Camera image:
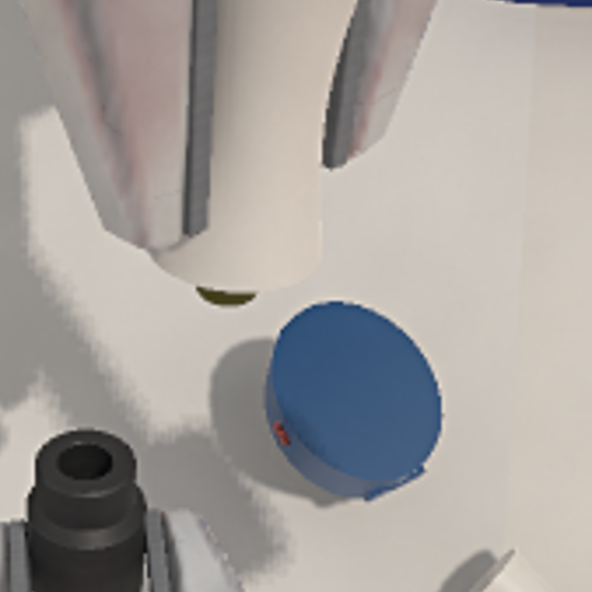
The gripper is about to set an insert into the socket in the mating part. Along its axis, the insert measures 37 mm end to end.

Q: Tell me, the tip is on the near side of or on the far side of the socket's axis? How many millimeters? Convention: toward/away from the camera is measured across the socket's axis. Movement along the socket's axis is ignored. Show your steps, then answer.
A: Tip at (226, 290), socket at (85, 460)
Gap along the axis ≈ 27.9 mm
Pushed straight in, it lands at (205, 490)
Its miss has a component of 24.8 px to the near side
Scale that way ≈ 5.62 px/mm
Offset = 24.8 / 5.62 = 4.4 mm
Answer: 4.4 mm to the near side
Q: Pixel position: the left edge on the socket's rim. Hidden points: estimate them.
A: (57, 459)
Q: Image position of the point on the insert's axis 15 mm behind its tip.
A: (248, 150)
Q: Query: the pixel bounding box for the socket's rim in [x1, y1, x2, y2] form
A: [57, 442, 112, 479]
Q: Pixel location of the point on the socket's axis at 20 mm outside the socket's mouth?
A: (84, 327)
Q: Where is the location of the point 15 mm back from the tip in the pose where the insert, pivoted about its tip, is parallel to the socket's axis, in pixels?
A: (240, 150)
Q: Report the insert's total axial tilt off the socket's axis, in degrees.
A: 3
